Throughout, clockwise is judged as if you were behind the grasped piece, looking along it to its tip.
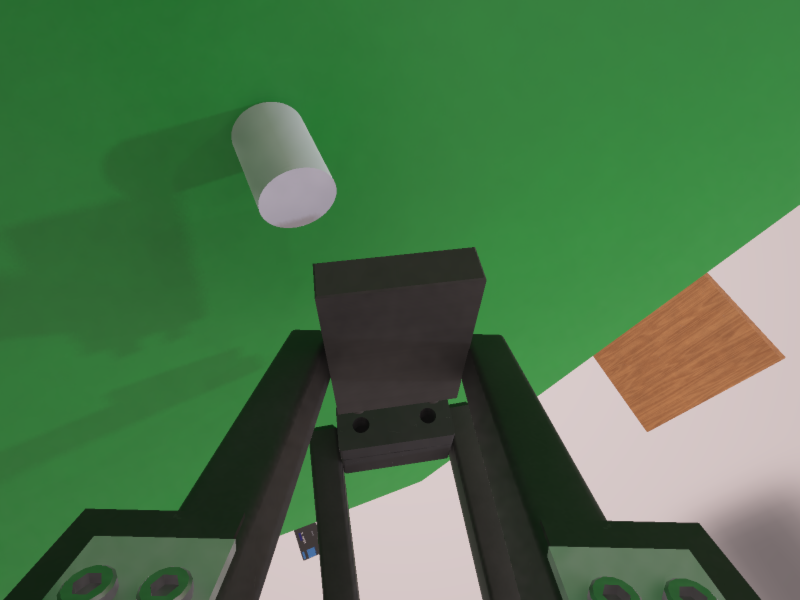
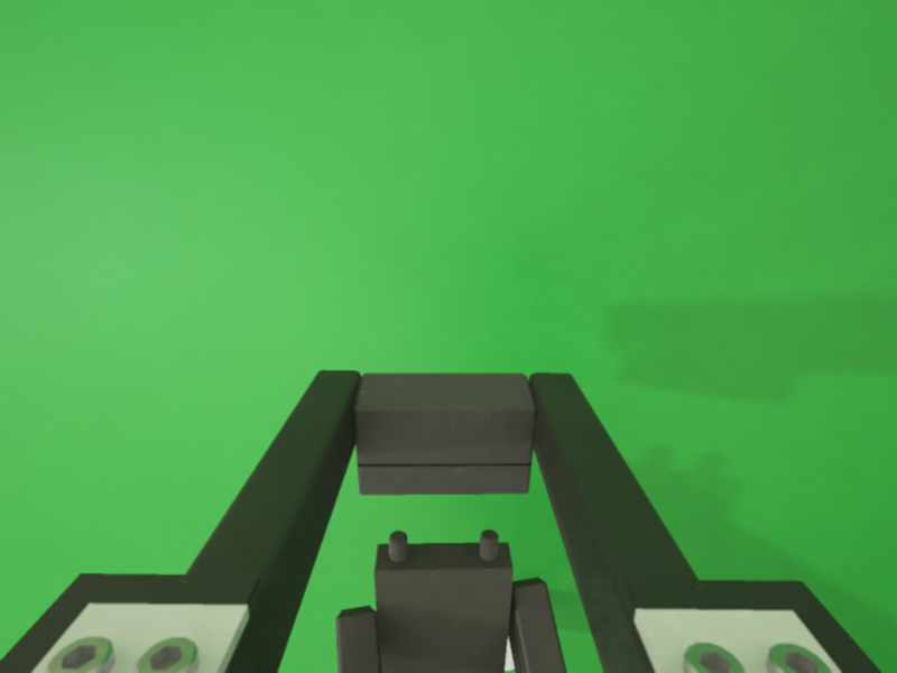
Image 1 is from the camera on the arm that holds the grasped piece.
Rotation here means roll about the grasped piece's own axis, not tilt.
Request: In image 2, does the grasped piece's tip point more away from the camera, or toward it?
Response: toward

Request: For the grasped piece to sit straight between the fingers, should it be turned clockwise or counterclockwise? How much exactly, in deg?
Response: 10.0° clockwise

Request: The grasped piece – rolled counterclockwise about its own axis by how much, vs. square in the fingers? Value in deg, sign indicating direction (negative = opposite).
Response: 10.0
